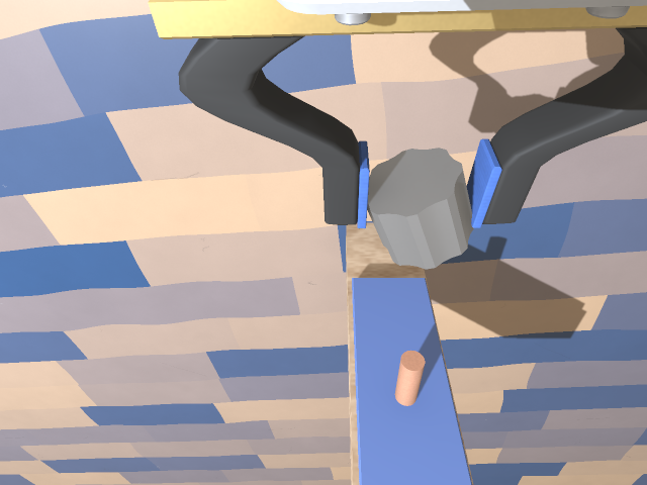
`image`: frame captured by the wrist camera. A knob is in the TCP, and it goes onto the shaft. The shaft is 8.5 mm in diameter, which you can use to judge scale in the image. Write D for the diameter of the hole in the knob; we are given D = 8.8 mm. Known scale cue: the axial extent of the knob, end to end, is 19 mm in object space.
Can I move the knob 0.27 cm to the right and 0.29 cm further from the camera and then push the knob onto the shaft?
No. Swing the knob's rear end 19° to the right and 12° further from the camera, pivoting on its leading end. Then make that move, and guide it straight on.
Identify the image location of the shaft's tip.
(412, 360)
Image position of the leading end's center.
(427, 233)
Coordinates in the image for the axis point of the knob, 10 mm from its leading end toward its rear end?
(418, 206)
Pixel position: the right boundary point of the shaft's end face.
(424, 363)
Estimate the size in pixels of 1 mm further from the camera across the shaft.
2.4
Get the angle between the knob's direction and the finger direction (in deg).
21
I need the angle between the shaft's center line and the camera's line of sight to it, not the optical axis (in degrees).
34
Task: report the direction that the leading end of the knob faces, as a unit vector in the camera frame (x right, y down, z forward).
[0.39, 0.64, 0.66]
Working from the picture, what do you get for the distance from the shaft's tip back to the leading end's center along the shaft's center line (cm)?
6.02
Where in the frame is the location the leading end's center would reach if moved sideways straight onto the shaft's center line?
(439, 228)
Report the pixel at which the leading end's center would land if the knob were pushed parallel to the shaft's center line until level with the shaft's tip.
(403, 365)
